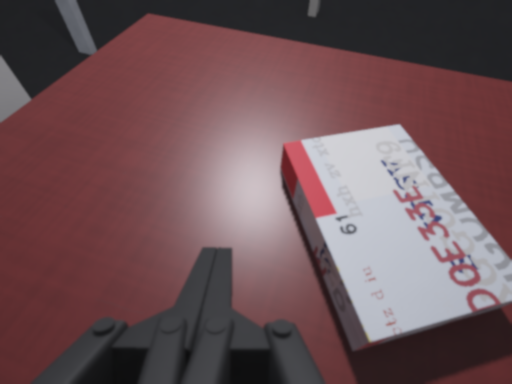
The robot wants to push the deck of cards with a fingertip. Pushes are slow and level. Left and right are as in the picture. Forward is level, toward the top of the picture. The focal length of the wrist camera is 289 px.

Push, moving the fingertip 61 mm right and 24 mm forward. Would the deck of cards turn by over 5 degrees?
No.

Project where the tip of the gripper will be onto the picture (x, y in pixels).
(360, 221)

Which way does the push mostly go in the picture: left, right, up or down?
right
